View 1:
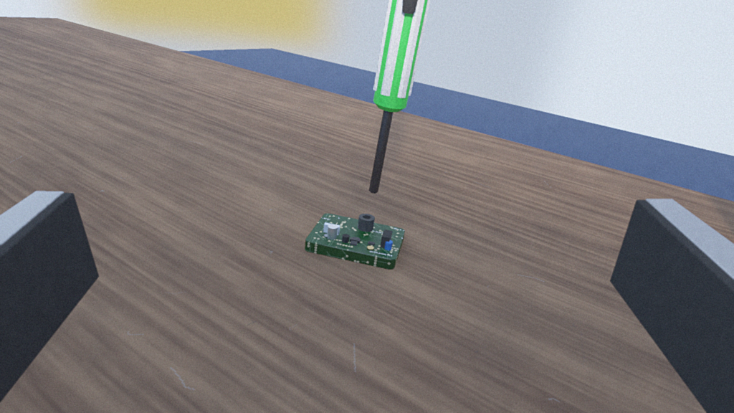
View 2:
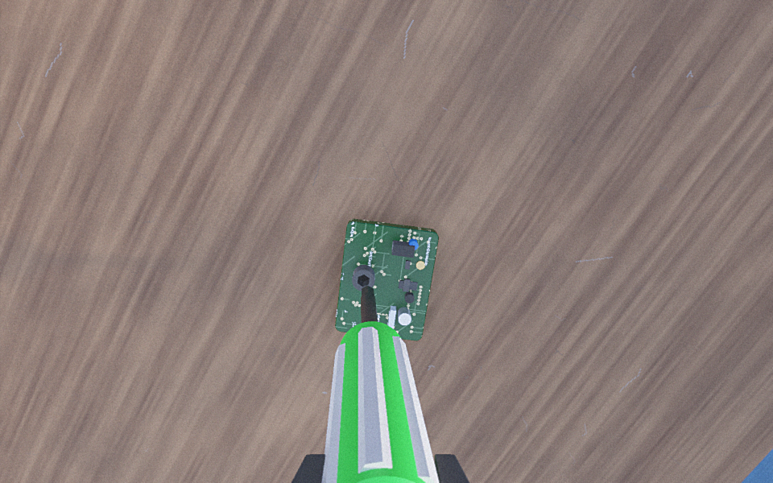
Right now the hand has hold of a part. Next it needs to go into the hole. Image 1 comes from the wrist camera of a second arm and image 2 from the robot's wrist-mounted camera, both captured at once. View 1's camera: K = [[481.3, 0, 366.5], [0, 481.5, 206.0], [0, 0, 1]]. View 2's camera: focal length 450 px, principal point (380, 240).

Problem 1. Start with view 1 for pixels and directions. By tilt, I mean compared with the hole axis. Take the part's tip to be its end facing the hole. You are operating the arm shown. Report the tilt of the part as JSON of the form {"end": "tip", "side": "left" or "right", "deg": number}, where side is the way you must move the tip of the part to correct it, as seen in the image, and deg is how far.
{"end": "tip", "side": "right", "deg": 3}
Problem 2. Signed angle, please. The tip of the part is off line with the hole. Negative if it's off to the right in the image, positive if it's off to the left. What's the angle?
3°
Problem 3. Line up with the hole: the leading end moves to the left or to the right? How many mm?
left, 2 mm
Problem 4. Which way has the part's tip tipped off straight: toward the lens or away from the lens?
Away from the lens, by 3°.
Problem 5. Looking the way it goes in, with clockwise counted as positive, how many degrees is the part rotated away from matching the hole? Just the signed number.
-8
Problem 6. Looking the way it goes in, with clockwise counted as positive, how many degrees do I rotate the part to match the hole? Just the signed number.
+8
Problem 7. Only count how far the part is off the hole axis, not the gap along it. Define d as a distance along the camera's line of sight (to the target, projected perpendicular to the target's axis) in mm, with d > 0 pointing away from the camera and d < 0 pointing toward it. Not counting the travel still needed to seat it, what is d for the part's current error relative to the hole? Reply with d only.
-3
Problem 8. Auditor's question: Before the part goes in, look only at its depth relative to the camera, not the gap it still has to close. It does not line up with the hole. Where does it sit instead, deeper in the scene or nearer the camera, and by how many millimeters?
Nearer the camera, 3 mm
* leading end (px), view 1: (373, 191)
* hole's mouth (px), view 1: (366, 217)
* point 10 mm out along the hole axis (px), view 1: (368, 204)
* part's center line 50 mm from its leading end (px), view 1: (386, 120)
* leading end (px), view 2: (367, 291)
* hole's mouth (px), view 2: (363, 280)
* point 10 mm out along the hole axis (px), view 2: (362, 287)
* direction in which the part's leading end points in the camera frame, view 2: [-0.05, -0.20, 0.98]
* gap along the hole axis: 20 mm
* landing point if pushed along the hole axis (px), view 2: (368, 276)
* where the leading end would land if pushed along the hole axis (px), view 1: (369, 219)
